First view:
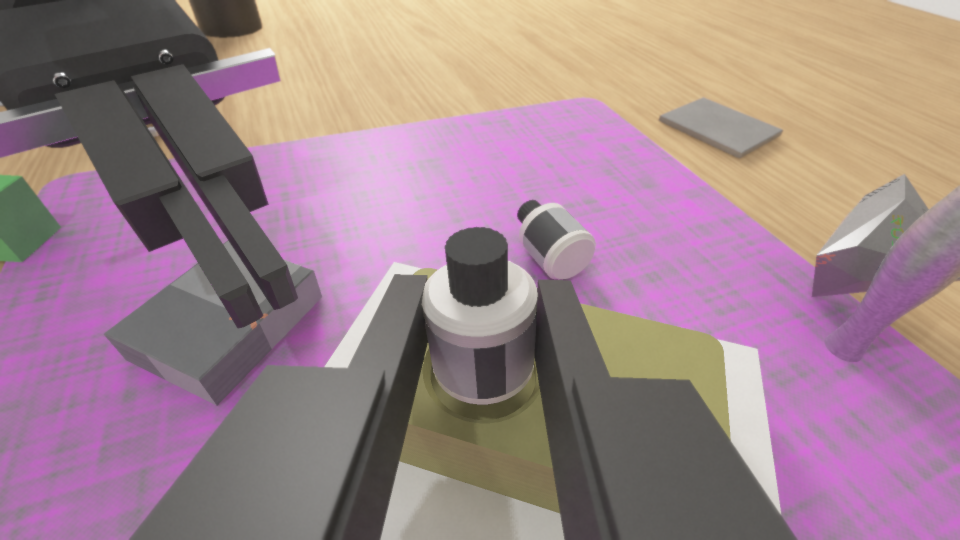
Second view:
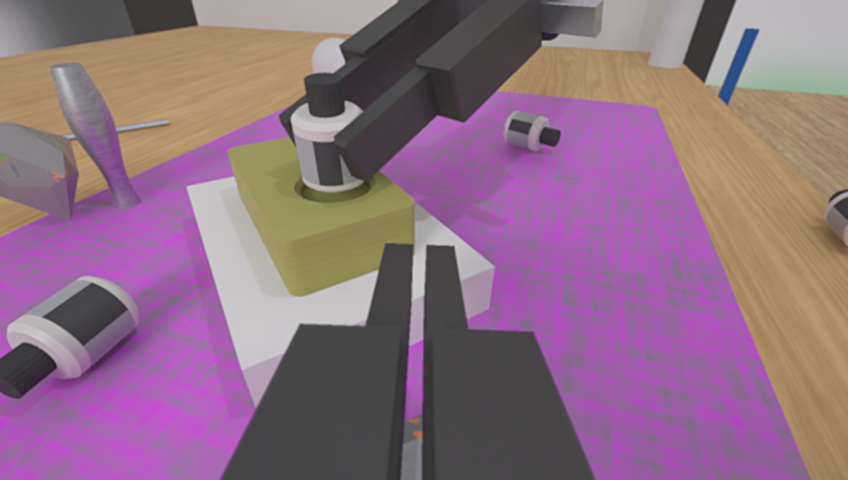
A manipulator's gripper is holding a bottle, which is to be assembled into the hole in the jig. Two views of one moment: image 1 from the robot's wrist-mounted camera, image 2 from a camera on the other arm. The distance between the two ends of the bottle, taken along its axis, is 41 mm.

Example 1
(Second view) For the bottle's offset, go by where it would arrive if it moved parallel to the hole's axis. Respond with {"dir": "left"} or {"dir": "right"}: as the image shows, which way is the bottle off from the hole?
{"dir": "right"}

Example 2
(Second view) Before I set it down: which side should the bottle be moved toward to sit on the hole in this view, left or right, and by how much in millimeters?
Left, 0.8 millimeters

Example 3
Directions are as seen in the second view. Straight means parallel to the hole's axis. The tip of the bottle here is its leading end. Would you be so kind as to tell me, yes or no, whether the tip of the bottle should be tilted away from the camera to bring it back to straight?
No
